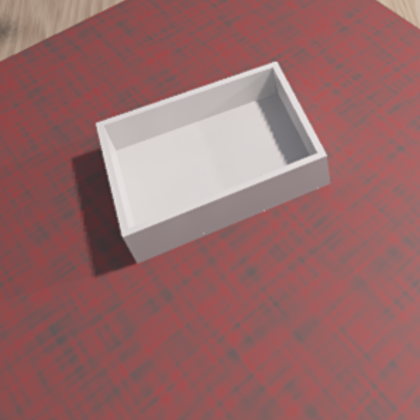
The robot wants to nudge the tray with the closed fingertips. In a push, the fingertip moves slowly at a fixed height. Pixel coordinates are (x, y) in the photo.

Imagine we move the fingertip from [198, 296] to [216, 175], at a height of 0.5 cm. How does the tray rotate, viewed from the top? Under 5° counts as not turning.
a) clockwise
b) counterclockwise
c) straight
c
